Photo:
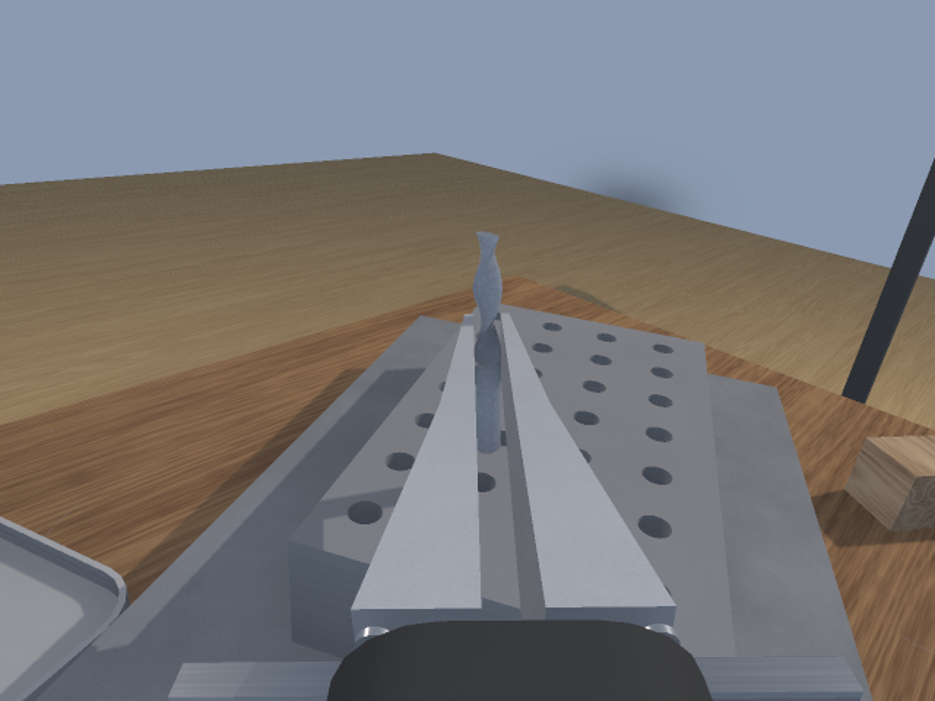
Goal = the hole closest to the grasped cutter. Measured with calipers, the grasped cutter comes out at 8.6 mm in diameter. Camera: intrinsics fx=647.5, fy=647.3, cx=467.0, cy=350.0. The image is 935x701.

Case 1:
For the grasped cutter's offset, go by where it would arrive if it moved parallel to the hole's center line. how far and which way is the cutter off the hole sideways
1 mm right
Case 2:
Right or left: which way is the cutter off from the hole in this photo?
It's off to the right.
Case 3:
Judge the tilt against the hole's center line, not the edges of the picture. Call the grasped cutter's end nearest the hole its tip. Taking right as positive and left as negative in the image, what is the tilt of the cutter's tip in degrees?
6°
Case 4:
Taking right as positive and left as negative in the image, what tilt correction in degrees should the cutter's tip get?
-6°
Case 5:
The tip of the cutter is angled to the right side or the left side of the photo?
It is angled to the right side.
